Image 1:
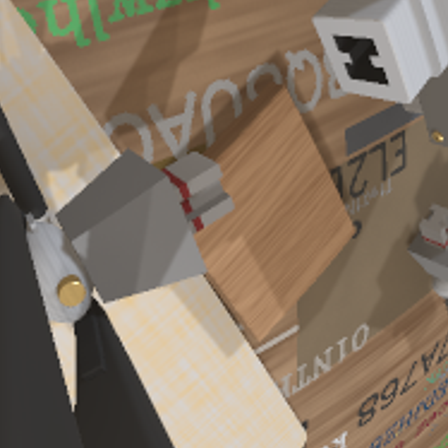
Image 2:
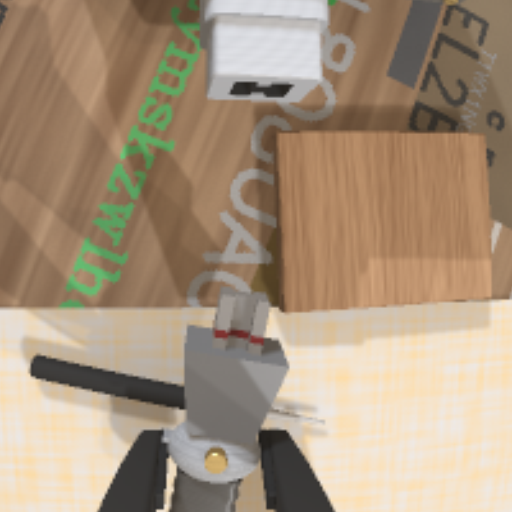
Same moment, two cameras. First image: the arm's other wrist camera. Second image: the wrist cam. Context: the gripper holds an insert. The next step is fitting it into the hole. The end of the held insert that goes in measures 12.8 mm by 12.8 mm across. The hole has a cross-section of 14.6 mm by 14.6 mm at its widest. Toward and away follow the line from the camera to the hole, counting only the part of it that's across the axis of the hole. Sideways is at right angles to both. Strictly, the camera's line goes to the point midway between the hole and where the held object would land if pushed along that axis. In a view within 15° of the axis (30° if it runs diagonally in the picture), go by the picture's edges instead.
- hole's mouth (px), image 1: (360, 59)
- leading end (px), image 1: (215, 178)
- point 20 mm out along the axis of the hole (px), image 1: (318, 105)
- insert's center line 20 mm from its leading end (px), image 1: (145, 220)
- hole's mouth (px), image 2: (260, 89)
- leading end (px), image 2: (245, 294)
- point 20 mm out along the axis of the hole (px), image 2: (260, 165)
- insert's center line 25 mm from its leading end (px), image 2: (227, 382)
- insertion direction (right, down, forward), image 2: [0.01, -1.00, -0.03]
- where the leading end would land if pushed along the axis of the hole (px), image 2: (247, 94)
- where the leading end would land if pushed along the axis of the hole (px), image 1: (342, 49)
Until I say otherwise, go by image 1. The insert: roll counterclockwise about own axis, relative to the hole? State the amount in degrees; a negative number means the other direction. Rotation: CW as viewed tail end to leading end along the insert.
4
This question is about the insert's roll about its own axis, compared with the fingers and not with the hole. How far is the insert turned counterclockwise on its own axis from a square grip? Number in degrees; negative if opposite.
1
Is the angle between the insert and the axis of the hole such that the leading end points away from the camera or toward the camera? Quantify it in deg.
0°
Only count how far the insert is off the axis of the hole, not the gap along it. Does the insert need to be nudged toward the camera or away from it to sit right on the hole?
Toward it
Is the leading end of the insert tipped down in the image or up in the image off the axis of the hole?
down
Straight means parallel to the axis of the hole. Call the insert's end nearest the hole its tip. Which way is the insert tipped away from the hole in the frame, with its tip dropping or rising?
dropping
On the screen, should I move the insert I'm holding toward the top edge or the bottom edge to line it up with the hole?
bottom
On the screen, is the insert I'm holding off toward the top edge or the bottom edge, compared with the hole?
top
